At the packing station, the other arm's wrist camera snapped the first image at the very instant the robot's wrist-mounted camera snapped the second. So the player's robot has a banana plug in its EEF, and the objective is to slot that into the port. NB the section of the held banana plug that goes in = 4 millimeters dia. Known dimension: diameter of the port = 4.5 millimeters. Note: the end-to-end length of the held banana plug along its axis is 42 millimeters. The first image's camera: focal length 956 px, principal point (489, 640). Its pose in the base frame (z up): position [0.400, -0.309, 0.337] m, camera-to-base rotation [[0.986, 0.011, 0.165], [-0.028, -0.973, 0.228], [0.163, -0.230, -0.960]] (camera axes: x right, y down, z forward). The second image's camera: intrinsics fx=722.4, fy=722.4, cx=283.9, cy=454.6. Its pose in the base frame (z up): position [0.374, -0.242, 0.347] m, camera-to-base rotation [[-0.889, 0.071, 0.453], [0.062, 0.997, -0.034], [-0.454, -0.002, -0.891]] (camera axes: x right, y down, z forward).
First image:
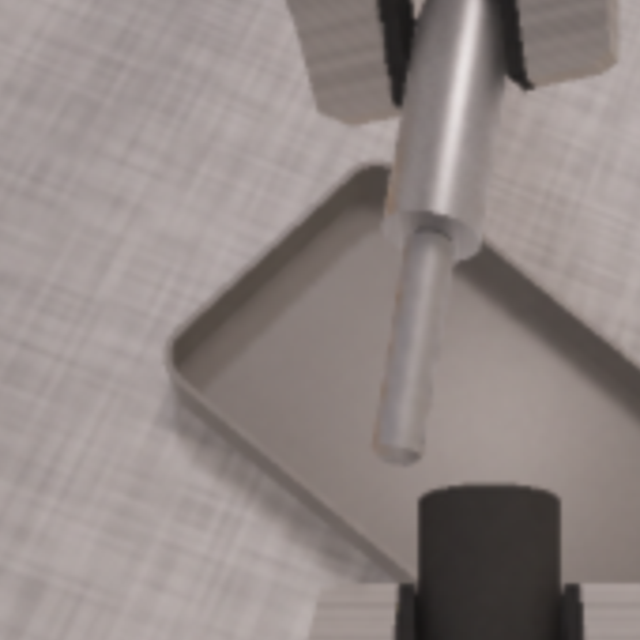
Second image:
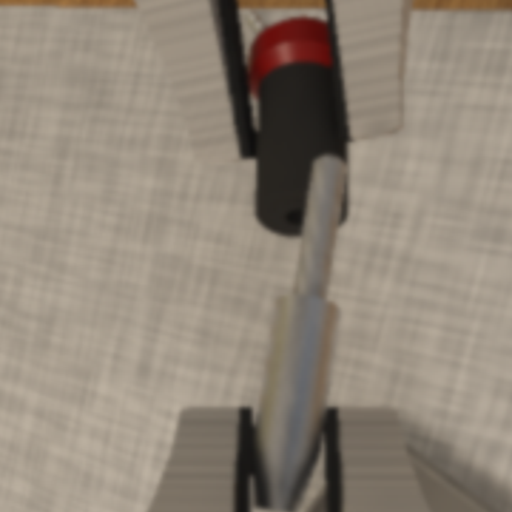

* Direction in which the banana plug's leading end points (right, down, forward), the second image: [0.15, -0.98, 0.12]
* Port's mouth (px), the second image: (301, 217)

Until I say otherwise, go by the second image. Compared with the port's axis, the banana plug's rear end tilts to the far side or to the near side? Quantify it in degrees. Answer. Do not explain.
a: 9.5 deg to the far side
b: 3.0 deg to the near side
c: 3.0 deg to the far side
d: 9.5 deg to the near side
c
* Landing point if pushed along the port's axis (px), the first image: (395, 465)
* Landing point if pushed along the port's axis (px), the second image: (331, 158)
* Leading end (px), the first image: (395, 460)
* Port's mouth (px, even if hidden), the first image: (489, 498)
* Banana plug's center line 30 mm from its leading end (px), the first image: (454, 92)
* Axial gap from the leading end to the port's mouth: 0.4 mm
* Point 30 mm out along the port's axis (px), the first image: (489, 174)
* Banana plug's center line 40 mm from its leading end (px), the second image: (278, 496)

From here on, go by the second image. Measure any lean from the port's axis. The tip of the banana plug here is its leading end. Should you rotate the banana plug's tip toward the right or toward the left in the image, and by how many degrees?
Toward the left, 8.1°

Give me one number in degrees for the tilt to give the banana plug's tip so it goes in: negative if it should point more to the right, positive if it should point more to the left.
+8.1°
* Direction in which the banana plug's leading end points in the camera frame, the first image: [-0.15, 0.99, -0.08]

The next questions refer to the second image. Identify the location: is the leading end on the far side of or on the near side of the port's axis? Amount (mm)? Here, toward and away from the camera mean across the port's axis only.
Near side, 13.6 mm
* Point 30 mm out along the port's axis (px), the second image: (298, 431)
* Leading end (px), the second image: (331, 161)

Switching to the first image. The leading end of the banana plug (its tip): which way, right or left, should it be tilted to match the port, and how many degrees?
Right, 8.6°

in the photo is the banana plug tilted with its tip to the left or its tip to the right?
left

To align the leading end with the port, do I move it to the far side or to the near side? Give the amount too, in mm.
Far side, 11.7 mm
